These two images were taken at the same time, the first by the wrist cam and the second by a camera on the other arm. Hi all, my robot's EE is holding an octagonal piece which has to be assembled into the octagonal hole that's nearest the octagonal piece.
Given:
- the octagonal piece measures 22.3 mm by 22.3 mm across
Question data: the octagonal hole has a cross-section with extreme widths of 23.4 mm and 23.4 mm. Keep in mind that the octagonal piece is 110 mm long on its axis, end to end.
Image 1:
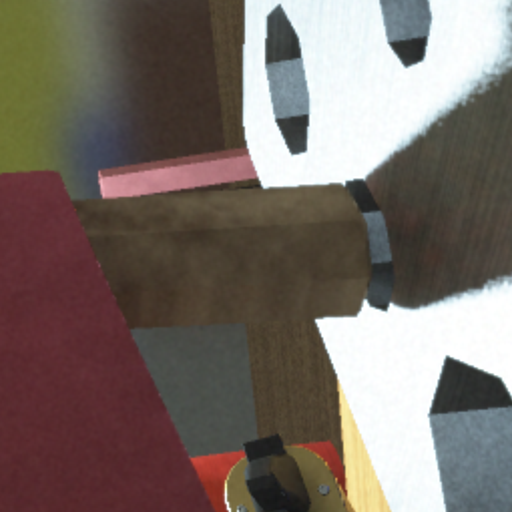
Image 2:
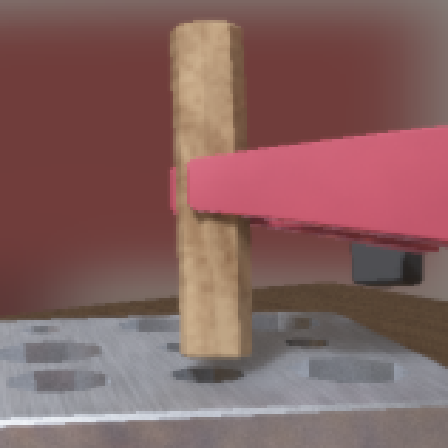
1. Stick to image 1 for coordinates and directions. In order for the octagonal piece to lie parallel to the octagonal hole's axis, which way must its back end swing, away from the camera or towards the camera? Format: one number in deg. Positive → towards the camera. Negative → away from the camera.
-5
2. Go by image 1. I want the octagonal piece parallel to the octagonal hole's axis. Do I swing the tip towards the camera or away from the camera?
Towards
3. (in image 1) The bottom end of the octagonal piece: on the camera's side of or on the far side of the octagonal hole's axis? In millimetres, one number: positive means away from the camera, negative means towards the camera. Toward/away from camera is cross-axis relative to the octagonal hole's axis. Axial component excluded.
-5.5
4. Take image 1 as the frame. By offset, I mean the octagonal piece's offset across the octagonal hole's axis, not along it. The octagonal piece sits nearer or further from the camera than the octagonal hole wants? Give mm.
Nearer, 5.5 mm.
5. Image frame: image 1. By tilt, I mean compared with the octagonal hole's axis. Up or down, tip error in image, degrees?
Down 4°
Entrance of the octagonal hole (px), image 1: (366, 244)
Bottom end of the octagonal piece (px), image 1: (345, 248)
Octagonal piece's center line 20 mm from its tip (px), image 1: (225, 256)
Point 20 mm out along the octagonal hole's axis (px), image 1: (249, 259)
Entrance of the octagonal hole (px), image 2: (207, 374)
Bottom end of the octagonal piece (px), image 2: (216, 356)
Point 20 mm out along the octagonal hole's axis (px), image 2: (207, 314)
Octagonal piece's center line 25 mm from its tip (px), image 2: (214, 280)
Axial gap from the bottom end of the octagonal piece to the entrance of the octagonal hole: 5.1 mm
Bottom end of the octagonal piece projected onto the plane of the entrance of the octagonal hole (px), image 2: (216, 371)
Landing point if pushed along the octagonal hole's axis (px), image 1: (376, 244)
